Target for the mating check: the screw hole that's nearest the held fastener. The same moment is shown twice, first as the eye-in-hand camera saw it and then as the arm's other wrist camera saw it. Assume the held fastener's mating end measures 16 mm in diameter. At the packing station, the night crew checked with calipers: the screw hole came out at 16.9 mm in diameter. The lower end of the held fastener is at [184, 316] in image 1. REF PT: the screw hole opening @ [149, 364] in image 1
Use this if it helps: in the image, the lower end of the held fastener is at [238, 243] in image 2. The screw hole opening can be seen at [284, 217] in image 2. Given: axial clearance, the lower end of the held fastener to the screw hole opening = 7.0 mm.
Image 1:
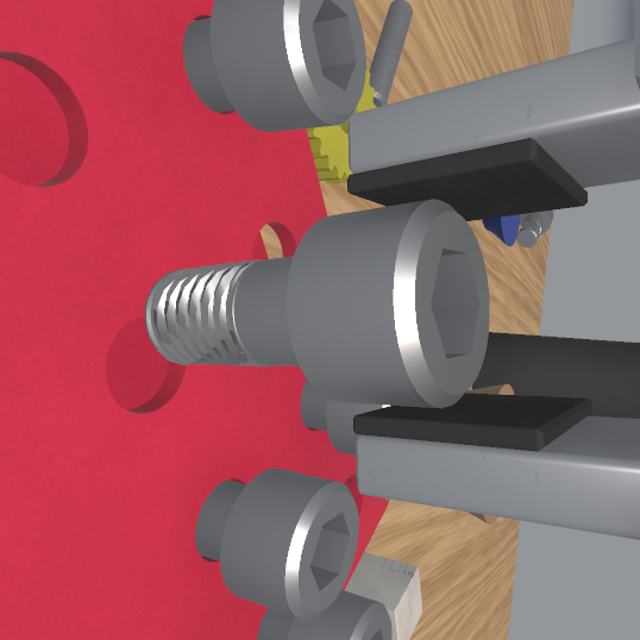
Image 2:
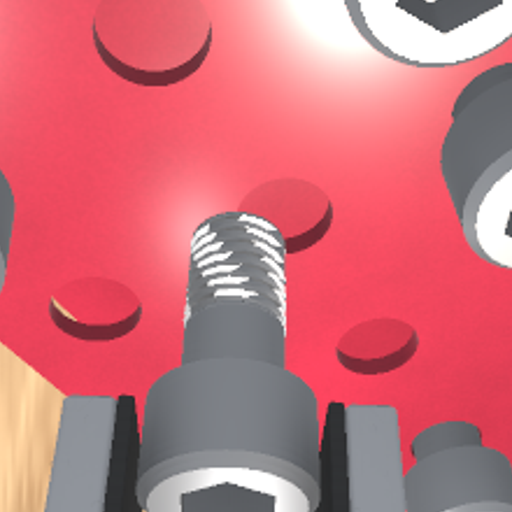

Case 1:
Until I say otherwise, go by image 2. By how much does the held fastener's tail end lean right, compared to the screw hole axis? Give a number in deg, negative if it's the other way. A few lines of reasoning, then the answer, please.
Leading end at [238, 243]
30 mm back along its center line: [232, 392]
If it were straight, that would be at [252, 380]
The difference has a component of 22.4 px left
At about 6.91 px/mm, that's 22.4 / 6.91 = 3.2 mm
Its tail end leans asin(3.2 / 30) = 6° that way, so its leading end points right
Answer: -6

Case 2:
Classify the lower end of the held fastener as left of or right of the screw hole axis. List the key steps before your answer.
Leading end at [238, 243], screw hole at [284, 217]
Gap along the axis ≈ 7.0 mm
Pushed straight in, it lands at [235, 216]
Its miss has a component of 48.6 px left
Scale that way ≈ 5.82 px/mm
Offset = 48.6 / 5.82 = 8.4 mm
Answer: Left

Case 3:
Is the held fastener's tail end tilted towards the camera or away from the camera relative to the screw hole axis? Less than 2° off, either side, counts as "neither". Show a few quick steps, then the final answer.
Leading end at [238, 243]
30 mm back along its center line: [232, 392]
If it were straight, that would be at [252, 380]
The difference has a component of 10.8 px away from the camera
At about 4.46 px/mm, that's 10.8 / 4.46 = 2.4 mm
Its tail end leans asin(2.4 / 30) = 5° that way, so its leading end points towards the camera
Answer: Away

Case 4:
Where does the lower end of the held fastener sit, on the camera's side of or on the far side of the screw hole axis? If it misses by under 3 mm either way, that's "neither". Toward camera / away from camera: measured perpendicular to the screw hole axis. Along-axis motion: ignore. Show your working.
Image 2: leading end at [238, 243], screw hole at [284, 217]
Image 1: leading end at [184, 316], screw hole at [149, 364]
Let g be the gap along the axis, d the offset away from image 2's camera, and s the offset to the right in image 2
s ≈ -8.3 mm
In image 2 it looks 2.9 mm out along the axis: 0.64 g + 0.77 d + 0.03 s = 2.9
In image 1 it looks 3.9 mm out along the axis: 0.67 g - 0.7 d + 0.24 s = 3.9
Solving: g = 7.0 mm, d = -1.7 mm
Answer: neither
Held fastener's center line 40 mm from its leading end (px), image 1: [393, 306]
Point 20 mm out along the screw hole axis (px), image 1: [241, 377]
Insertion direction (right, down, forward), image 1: [-0.89, -0.08, 0.44]
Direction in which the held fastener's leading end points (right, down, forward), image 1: [-0.85, 0.02, 0.53]
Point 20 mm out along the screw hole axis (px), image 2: [297, 298]
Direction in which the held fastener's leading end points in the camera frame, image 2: [0.00, -0.80, 0.61]
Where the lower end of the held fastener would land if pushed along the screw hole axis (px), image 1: [153, 314]
